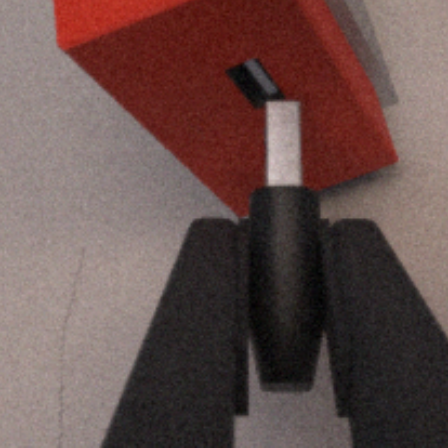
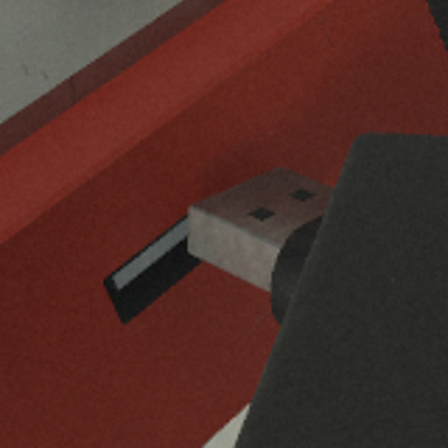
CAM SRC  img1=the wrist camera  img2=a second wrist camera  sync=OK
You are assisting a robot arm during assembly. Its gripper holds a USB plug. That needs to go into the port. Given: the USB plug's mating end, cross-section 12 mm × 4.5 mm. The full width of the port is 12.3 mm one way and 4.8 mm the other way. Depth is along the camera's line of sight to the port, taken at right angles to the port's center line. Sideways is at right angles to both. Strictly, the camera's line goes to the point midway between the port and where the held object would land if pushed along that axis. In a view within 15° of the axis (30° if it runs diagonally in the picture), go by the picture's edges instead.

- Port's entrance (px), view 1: (256, 84)
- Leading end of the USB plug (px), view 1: (281, 115)
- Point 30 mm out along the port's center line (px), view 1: (310, 307)
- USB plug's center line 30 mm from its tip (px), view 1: (285, 350)
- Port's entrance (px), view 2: (166, 260)
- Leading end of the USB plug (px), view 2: (234, 207)
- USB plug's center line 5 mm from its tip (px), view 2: (275, 226)
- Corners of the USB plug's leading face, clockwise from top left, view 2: (187, 204), (280, 164), (278, 210), (185, 253)
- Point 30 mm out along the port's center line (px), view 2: (393, 346)
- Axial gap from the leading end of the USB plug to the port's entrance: 0.0015 m
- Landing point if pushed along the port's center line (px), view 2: (224, 204)
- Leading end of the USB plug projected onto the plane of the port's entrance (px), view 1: (278, 106)
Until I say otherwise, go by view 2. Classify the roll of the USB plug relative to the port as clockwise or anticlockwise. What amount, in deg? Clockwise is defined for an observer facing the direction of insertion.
Clockwise, 20°
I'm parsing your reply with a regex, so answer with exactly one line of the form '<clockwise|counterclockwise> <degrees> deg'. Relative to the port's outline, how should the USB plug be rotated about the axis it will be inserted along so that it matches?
counterclockwise 20 deg
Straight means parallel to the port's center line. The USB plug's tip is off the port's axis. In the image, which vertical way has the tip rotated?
Up
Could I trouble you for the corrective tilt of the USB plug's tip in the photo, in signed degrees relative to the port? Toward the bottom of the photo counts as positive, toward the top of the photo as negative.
+5°
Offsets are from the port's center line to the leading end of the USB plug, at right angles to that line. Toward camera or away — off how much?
4.1 mm away from the camera.
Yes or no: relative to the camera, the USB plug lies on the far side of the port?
Yes
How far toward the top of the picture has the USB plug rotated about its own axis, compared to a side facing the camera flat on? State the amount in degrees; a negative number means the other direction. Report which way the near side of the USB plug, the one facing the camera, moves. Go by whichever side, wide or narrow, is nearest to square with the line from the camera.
-33
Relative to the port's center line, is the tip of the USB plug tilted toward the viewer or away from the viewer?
Toward
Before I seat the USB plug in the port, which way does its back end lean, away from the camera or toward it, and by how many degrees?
Away from the camera, by 14 degrees.
